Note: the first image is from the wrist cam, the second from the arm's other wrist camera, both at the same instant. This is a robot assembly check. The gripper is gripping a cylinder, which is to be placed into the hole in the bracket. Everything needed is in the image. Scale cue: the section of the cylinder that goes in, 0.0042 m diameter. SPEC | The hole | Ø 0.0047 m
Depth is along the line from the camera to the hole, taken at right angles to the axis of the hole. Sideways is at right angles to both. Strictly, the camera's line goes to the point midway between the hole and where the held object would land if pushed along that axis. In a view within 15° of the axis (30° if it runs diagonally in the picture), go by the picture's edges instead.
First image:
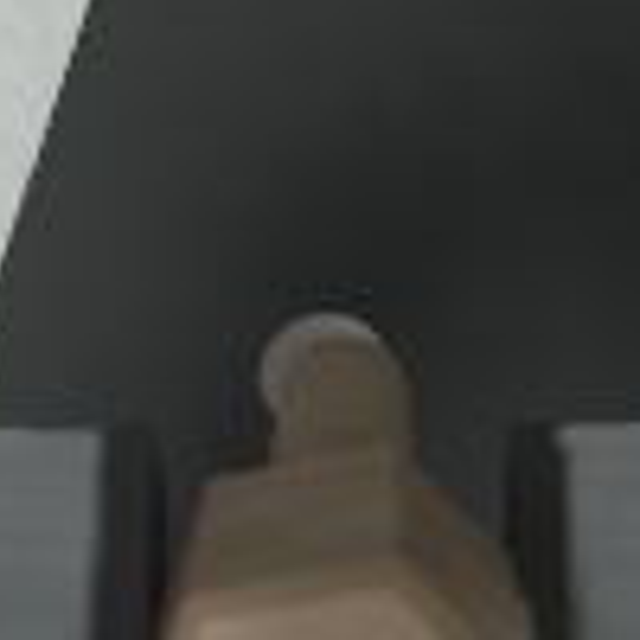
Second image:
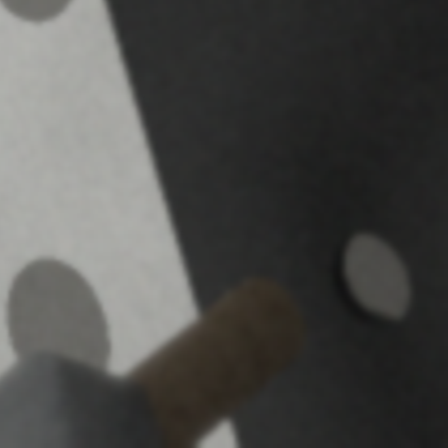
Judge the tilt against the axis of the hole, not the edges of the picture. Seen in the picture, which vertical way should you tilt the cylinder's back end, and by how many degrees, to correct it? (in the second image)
Up, 7°

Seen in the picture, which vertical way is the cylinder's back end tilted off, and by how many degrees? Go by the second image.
Down, 7°
